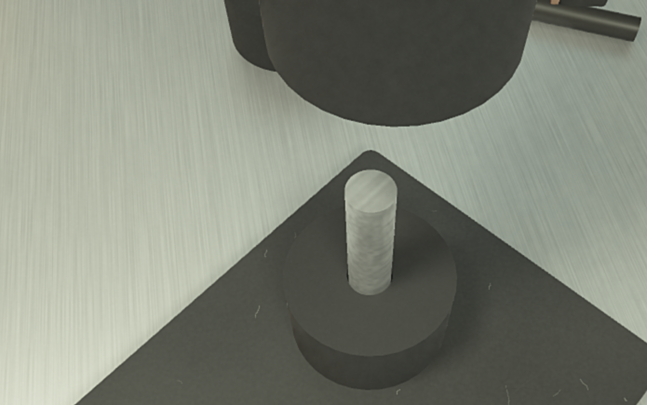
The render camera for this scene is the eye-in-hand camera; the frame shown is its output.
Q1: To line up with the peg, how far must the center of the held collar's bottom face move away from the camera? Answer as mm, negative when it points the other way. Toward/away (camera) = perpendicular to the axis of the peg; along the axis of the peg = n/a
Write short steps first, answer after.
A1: Lower end at (394, 28), peg at (370, 190)
Gap along the axis ≈ 21.0 mm
Pushed straight on, it lands at (388, 152)
Its miss has a component of 38.9 px away from the camera
Scale that way ≈ 6.06 px/mm
Offset = 38.9 / 6.06 = 6.4 mm
So: -6.4
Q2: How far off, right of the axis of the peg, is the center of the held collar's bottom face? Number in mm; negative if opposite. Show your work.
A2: Lower end at (394, 28), peg at (370, 190)
Gap along the axis ≈ 21.0 mm
Pushed straight on, it lands at (388, 152)
Its miss has a component of 16.5 px right
Scale that way ≈ 7.52 px/mm
Offset = 16.5 / 7.52 = 2.2 mm
So: 2.2
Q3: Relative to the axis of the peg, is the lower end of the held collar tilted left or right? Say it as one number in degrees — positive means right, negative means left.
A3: 0
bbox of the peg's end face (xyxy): [344, 169, 397, 212]
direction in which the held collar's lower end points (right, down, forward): [0.00, 0.47, 0.88]
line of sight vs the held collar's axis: 49°
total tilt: 0°
